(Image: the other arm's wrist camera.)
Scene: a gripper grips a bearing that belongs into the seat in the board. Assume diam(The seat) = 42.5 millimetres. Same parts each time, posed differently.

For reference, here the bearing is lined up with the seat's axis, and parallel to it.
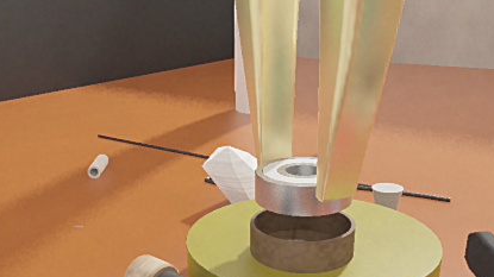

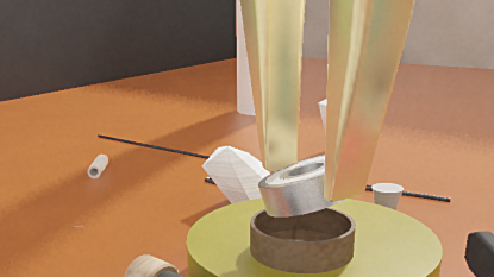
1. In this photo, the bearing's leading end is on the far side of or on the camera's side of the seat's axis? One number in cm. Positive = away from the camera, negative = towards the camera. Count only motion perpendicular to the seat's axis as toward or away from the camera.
-0.71
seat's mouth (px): (301, 221)

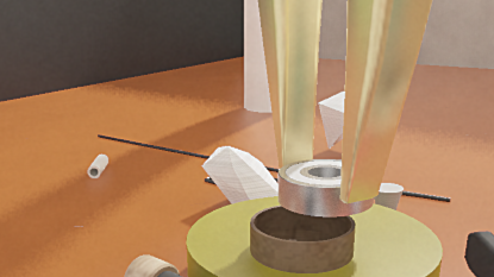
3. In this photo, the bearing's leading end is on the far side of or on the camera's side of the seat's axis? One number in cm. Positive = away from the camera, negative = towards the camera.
+0.78
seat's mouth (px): (301, 221)

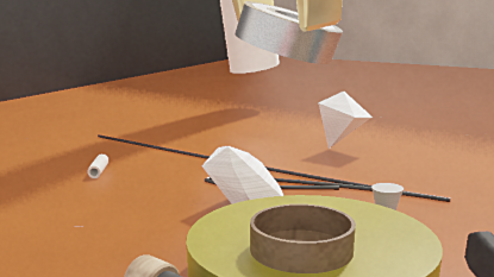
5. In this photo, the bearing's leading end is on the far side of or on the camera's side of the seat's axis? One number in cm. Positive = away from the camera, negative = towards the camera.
+0.86
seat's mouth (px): (301, 221)

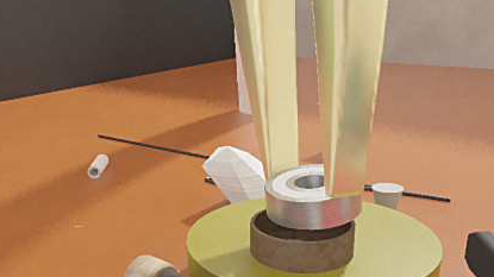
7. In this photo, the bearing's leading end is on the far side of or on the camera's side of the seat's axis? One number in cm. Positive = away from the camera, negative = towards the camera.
+0.48
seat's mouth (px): (301, 221)

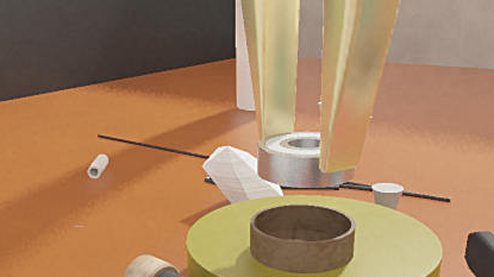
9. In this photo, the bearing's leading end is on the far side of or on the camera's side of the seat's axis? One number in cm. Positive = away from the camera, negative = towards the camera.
+0.31
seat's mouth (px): (301, 221)

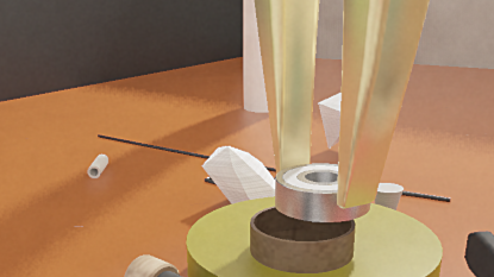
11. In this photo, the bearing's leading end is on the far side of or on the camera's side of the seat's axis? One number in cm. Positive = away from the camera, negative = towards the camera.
+0.71
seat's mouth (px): (301, 221)

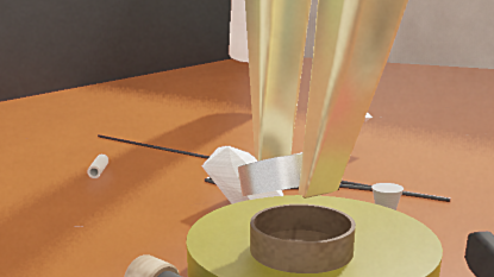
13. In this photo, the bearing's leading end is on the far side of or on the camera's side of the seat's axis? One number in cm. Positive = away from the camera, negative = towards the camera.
-0.42
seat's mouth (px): (301, 221)
